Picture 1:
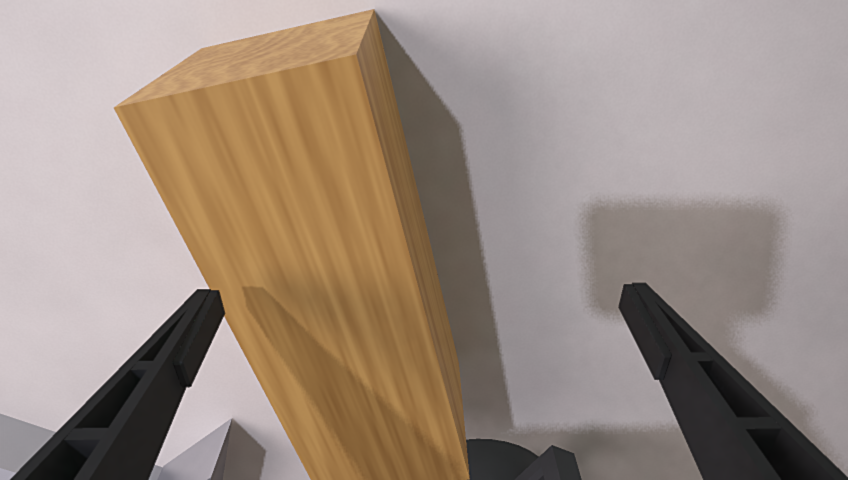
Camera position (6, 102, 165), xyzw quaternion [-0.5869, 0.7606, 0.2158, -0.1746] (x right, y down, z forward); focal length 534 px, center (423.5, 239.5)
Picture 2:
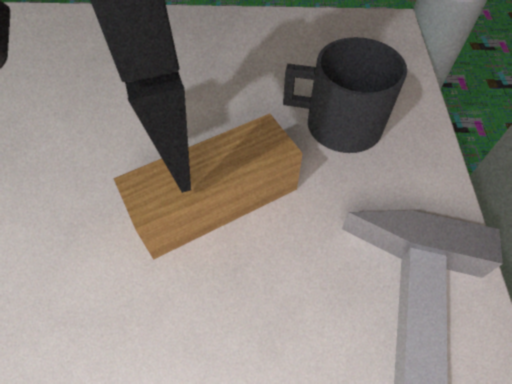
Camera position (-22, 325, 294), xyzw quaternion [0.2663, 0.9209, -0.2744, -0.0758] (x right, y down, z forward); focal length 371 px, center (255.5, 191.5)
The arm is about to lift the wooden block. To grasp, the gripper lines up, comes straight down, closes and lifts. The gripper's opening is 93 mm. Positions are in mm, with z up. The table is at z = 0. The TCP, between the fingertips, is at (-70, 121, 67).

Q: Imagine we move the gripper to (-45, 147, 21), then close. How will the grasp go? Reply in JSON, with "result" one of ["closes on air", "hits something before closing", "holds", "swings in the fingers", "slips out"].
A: {"result": "holds"}

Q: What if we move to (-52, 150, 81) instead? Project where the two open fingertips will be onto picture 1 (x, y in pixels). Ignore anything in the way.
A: (29, 307) and (492, 300)

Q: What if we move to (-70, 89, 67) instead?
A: (351, 272) and (760, 266)

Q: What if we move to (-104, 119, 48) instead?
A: (300, 346) and (614, 341)

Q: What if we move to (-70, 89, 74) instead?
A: (351, 292) and (784, 286)

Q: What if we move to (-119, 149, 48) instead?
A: (228, 400) and (520, 396)

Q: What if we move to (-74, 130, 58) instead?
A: (206, 300) and (572, 295)

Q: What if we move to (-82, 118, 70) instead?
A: (253, 346) and (640, 340)
